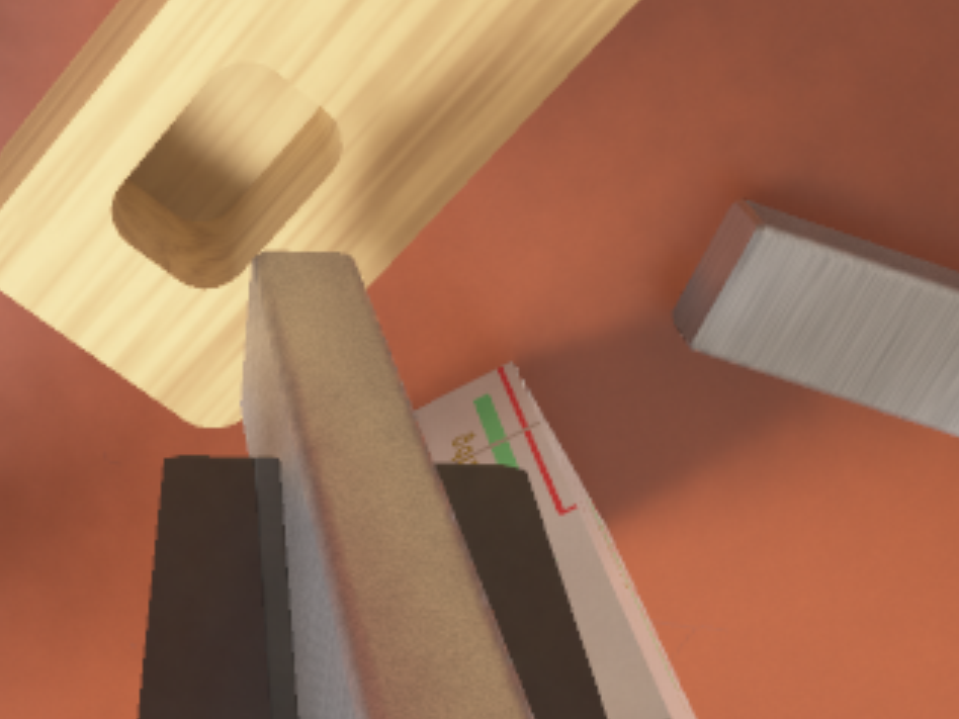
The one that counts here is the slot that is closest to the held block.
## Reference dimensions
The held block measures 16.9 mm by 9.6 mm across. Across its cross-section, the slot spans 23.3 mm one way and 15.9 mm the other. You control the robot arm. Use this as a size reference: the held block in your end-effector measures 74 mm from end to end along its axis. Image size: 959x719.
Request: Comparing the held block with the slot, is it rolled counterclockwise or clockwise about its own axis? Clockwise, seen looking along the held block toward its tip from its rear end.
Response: counterclockwise
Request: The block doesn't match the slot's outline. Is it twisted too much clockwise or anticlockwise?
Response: anticlockwise
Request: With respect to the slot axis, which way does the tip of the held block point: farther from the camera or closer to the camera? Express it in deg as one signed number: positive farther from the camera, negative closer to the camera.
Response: 2
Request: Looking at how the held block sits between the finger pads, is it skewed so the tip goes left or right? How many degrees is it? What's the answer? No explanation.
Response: 0°
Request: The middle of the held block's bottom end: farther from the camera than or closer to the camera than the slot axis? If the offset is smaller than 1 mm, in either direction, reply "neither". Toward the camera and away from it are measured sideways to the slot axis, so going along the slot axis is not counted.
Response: farther
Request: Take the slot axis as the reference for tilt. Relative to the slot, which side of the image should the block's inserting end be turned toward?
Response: Right
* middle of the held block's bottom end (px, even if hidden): (296, 335)
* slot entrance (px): (225, 179)
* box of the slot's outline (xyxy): [112, 63, 341, 287]
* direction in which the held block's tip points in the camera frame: [0.02, -0.42, 0.91]
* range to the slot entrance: 17.0 cm
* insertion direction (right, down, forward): [0.03, -0.46, 0.89]
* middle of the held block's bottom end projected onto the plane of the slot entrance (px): (280, 250)
